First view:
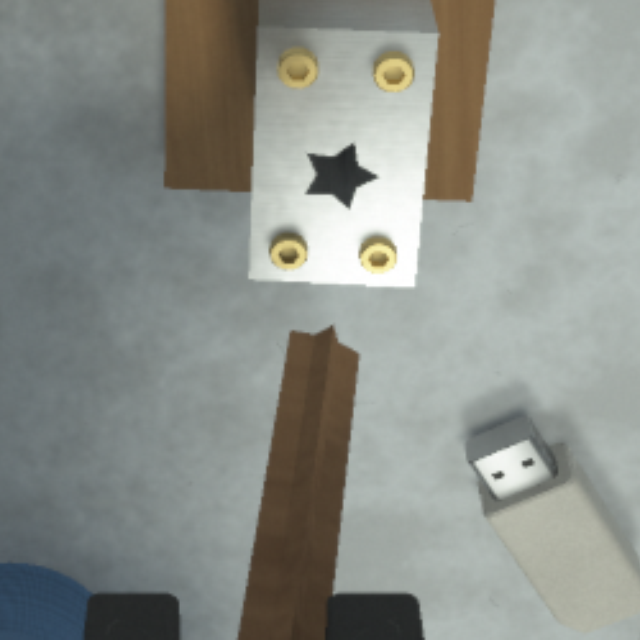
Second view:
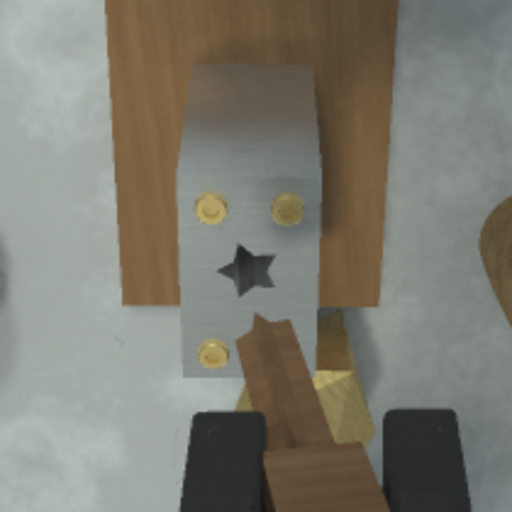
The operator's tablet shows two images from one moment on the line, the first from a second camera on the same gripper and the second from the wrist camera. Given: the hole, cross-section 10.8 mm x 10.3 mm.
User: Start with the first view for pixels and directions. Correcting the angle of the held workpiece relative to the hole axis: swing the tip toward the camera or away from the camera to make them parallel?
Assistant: away

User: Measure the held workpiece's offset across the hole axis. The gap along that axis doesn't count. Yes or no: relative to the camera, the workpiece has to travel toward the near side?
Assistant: Yes

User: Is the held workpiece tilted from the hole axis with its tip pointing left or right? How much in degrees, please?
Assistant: right, 8°
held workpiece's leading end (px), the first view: (321, 349)
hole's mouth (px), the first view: (339, 175)
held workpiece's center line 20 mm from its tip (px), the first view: (301, 488)
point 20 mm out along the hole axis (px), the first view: (344, 258)
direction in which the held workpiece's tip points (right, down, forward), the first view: [0.18, -0.54, 0.82]
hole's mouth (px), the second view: (248, 271)
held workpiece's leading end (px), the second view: (265, 337)
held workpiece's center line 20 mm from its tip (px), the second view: (284, 397)
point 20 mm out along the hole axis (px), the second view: (247, 335)
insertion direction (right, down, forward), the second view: [-0.07, -0.51, 0.86]
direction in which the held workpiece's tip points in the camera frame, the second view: [-0.19, -0.36, 0.91]
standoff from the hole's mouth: 30 mm
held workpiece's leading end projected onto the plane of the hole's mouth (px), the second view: (265, 239)
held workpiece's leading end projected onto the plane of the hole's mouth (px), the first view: (316, 212)
